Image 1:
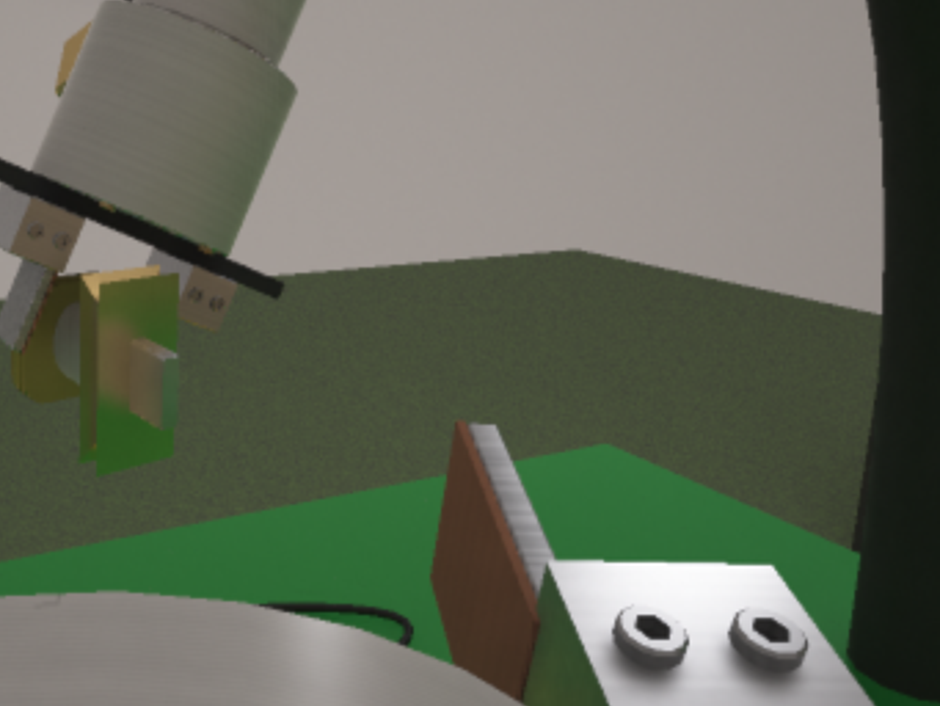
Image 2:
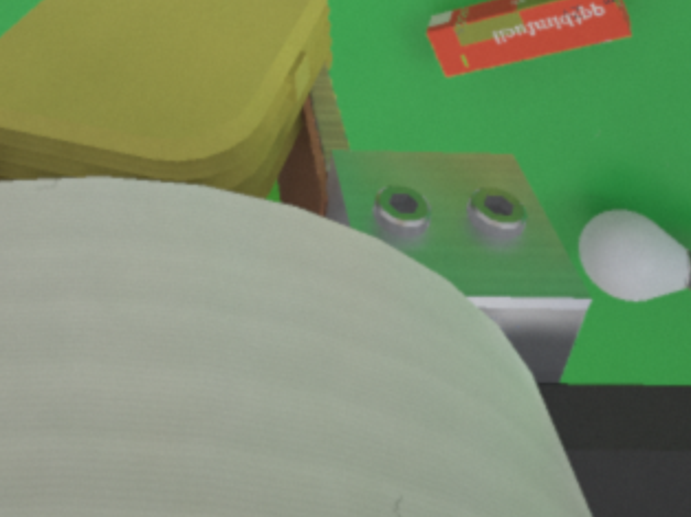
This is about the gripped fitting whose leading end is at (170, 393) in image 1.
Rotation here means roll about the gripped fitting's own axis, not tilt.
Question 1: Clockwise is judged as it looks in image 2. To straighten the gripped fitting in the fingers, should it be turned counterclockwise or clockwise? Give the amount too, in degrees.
Counterclockwise, 25°
